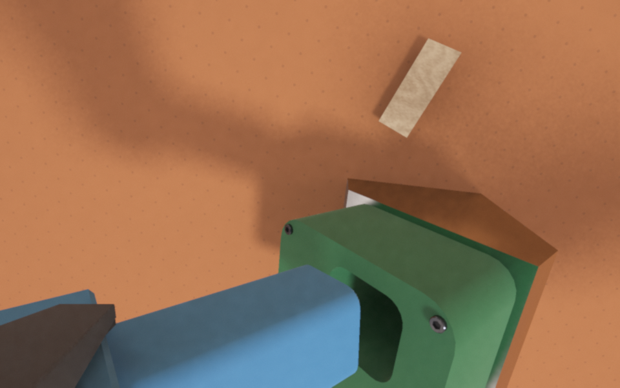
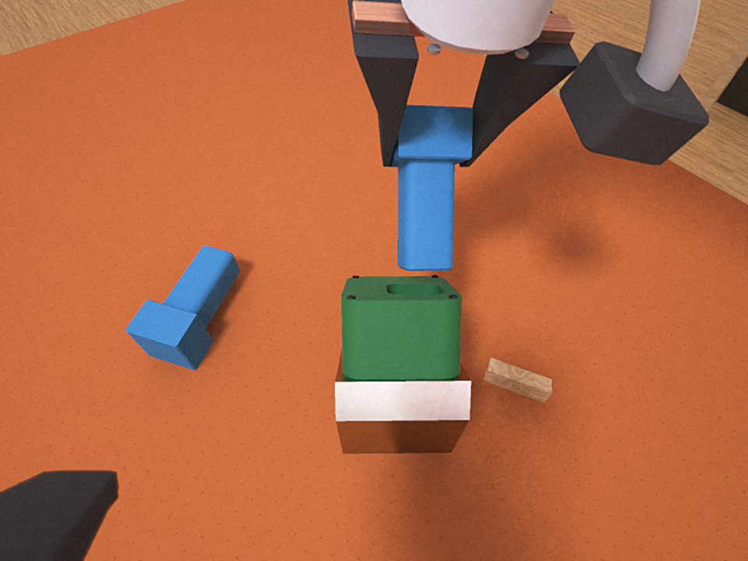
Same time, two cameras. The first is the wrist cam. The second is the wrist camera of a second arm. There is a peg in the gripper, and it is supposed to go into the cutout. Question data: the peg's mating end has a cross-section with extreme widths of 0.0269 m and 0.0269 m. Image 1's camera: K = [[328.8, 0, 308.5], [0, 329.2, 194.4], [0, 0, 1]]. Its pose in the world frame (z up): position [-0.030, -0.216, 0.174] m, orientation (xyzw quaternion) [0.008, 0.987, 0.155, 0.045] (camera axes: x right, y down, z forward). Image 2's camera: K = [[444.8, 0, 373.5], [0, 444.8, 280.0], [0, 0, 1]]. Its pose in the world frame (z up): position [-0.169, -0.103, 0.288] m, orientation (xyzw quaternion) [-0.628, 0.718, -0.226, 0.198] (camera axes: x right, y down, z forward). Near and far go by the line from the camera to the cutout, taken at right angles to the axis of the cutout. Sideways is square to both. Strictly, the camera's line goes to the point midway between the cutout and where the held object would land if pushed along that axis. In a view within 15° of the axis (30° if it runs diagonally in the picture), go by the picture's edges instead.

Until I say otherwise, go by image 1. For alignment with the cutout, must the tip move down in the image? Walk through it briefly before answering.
Tip at [329, 314], cutout at [358, 322]
Gap along the axis ≈ 10.9 mm
Pushed straight in, it lands at [353, 302]
Its miss has a component of 19.4 px up in the image
Scale that way ≈ 3.31 px/mm
Offset = 19.4 / 3.31 = 5.9 mm
=> Yes

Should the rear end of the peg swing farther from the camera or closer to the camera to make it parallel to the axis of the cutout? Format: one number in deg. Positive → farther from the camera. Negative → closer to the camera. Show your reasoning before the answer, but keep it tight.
Tip at [329, 314]
30 mm back along its center line: [238, 355]
If it were straight, that would be at [240, 358]
The difference has a component of 1.1 px farther from the camera
At about 1.56 px/mm, that's 1.1 / 1.56 = 0.7 mm
Its rear end leans asin(0.7 / 30) = 1° that way, so its tip points closer to the camera
=> -1

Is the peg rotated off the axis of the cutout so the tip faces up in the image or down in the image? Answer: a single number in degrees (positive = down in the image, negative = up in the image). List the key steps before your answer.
Tip at [329, 314]
30 mm back along its center line: [238, 355]
If it were straight, that would be at [240, 358]
The difference has a component of 4.3 px up in the image
At about 4.31 px/mm, that's 4.3 / 4.31 = 1.0 mm
Its rear end leans asin(1.0 / 30) = 2° that way, so its tip points down in the image
=> 2

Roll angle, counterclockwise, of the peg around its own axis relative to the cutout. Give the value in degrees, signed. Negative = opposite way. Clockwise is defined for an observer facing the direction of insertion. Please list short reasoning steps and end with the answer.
Across its tip, its midline runs from [328, 350] to [330, 277]
Matched to the cutout, that would run from [325, 347] to [334, 279]
So it's rolled about 8° counterclockwise
=> 8
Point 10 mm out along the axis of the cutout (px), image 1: [336, 334]
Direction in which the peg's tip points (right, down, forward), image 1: [0.79, -0.12, 0.60]
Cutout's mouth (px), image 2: [414, 288]
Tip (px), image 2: [424, 268]
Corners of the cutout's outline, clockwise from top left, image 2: [385, 284], [437, 283], [446, 294], [387, 294]
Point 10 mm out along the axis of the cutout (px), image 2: [414, 270]
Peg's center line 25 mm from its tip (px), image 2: [424, 223]
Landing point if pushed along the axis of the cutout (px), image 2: [424, 287]
